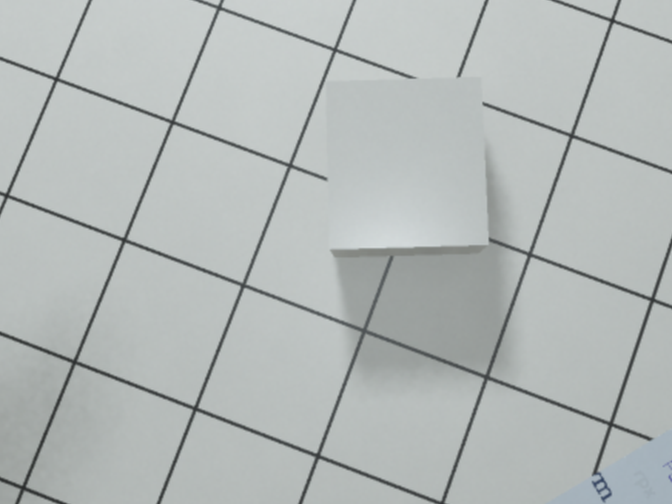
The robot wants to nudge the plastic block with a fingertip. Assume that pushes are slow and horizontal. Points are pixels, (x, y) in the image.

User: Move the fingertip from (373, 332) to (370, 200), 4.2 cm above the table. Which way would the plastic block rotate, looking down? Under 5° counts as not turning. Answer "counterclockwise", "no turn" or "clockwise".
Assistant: clockwise

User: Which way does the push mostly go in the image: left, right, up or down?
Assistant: up
